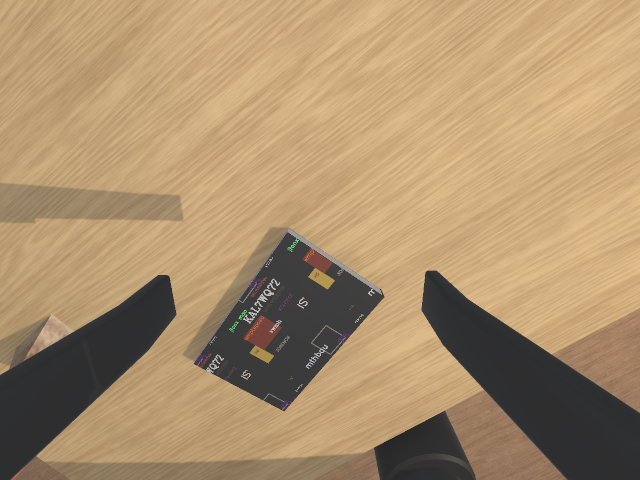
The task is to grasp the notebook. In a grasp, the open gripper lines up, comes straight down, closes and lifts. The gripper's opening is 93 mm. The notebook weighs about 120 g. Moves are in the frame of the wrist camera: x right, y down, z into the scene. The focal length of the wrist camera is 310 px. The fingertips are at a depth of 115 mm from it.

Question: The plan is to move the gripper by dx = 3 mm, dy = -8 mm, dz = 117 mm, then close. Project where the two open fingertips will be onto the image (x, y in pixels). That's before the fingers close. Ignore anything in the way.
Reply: [250, 257] and [374, 255]

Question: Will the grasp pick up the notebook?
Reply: No.

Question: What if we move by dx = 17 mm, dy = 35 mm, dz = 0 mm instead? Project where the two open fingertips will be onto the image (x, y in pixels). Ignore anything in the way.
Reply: [219, 391] and [469, 386]

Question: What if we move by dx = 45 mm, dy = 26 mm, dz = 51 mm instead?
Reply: [301, 327] and [474, 324]

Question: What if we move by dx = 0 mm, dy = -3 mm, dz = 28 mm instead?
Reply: [201, 278] and [403, 274]

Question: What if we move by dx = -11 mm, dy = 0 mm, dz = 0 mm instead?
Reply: [144, 296] and [394, 291]
